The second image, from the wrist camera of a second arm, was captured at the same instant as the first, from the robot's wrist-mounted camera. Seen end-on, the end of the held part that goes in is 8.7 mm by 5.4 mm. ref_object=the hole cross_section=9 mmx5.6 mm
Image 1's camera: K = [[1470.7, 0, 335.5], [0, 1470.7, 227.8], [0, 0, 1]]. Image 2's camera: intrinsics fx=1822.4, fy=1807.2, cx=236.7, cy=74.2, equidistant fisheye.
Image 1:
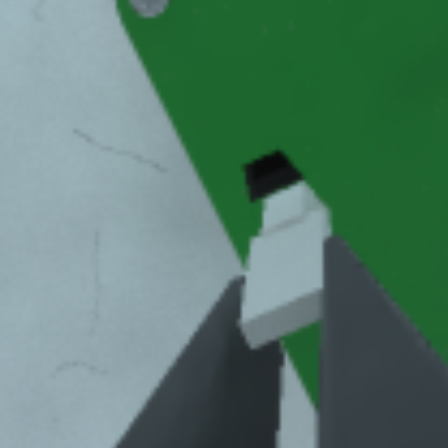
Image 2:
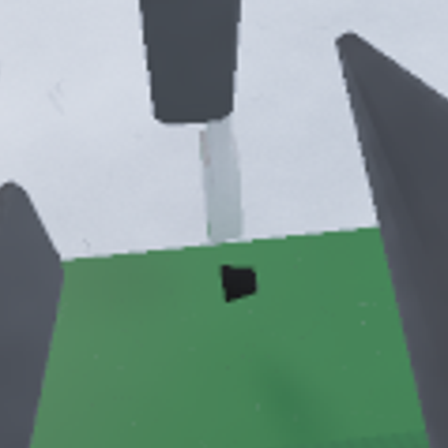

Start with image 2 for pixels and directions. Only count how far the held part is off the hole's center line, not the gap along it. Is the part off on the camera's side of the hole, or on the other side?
the camera's side

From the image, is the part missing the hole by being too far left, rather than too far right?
Yes

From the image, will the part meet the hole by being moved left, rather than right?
No
